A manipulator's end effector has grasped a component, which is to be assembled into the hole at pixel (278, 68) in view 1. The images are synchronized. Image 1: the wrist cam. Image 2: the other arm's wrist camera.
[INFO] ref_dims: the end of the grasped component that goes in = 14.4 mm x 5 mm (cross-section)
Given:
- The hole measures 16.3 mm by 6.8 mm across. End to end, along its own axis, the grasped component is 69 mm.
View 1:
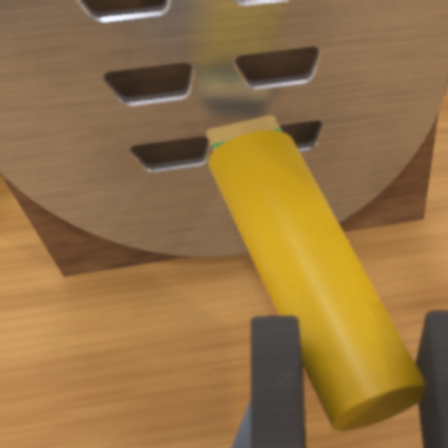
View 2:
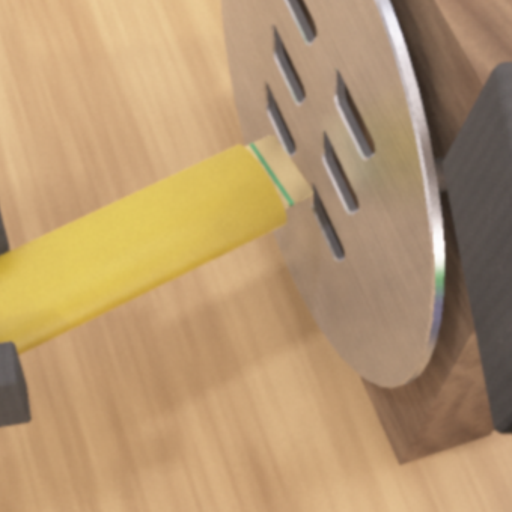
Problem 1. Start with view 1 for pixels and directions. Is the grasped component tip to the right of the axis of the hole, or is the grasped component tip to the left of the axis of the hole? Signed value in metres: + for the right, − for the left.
-0.0103
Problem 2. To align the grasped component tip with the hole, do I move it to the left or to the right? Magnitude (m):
right, 0.0103 m
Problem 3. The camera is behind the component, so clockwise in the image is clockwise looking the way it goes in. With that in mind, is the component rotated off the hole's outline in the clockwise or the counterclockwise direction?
It's rotated off in the clockwise direction.
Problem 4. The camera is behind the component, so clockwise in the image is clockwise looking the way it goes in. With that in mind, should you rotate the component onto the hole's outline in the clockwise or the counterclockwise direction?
Rotate it in the counterclockwise direction.
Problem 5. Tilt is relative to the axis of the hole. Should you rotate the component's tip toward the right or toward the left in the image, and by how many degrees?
Toward the right, 11°
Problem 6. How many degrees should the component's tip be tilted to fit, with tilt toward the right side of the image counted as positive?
11°
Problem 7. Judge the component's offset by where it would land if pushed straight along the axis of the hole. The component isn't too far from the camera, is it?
Yes, it is.
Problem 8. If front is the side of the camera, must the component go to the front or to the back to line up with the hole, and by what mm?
To the front, 9.3 mm.
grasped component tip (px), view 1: x=240, y=132
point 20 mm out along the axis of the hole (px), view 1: x=297, y=142
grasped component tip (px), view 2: x=291, y=169
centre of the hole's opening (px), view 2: x=338, y=175
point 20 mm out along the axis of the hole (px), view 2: x=229, y=206
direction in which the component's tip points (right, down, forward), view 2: [0.87, -0.43, 0.24]
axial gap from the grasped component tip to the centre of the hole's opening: 0.0038 m
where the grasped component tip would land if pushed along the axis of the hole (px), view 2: x=310, y=164
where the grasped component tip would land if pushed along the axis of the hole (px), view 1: x=237, y=119
